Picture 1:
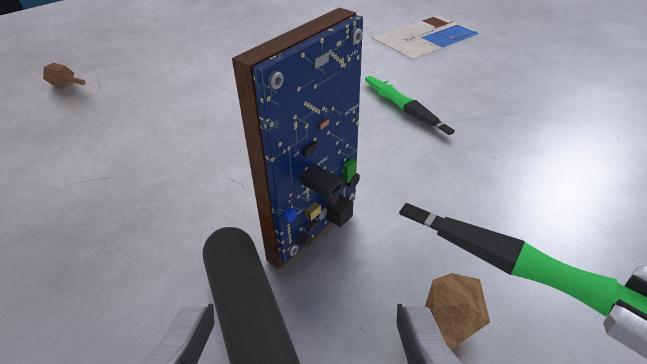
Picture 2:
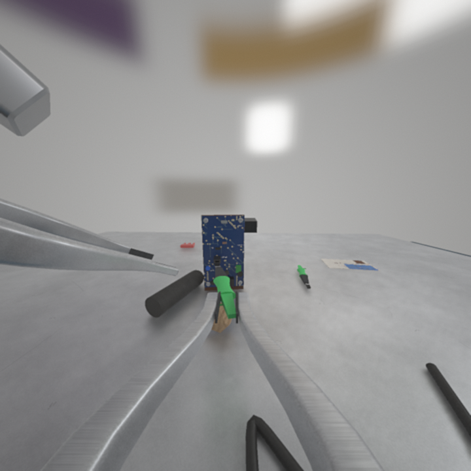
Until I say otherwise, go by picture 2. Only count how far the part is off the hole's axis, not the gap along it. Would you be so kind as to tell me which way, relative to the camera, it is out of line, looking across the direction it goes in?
Toward the camera

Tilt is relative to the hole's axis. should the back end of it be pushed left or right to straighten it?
left

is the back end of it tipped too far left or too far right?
right

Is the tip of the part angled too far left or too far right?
Too far left
